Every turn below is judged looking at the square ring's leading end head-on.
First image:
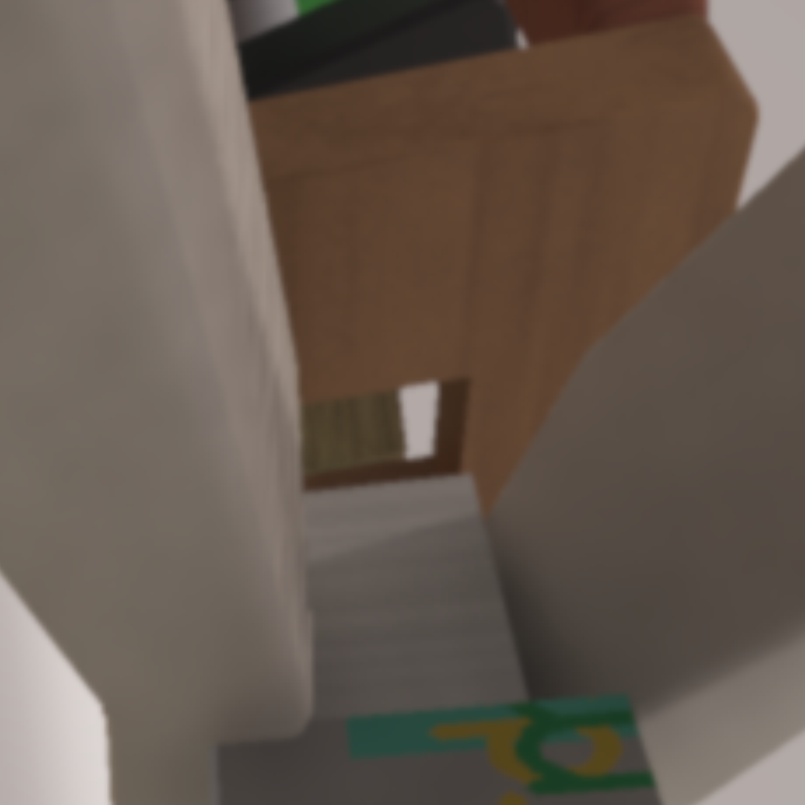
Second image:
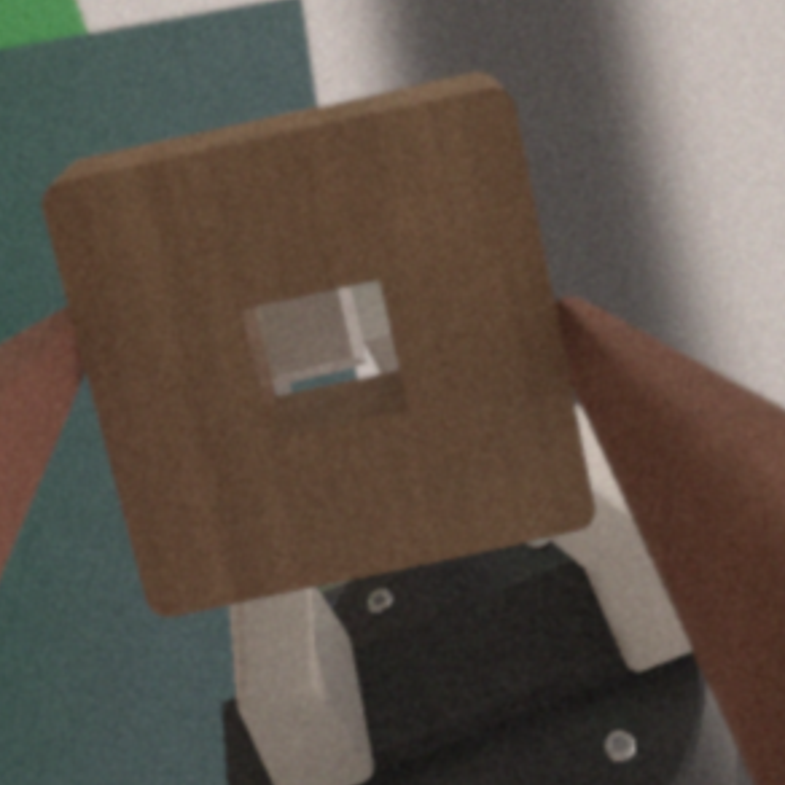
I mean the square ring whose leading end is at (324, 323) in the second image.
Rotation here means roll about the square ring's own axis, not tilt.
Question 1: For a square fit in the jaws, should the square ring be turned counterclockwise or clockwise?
counterclockwise

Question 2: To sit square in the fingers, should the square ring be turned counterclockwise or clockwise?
counterclockwise
